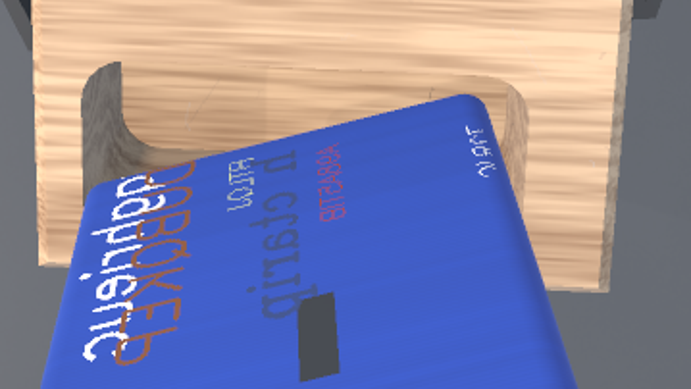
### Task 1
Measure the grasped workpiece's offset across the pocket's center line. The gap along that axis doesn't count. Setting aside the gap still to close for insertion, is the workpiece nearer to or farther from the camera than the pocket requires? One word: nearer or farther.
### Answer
farther
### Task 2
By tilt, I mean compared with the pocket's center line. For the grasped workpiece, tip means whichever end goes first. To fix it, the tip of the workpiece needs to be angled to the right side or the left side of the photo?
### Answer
It needs to be angled to the right side.
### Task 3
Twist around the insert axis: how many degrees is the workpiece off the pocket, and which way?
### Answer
16°, counterclockwise
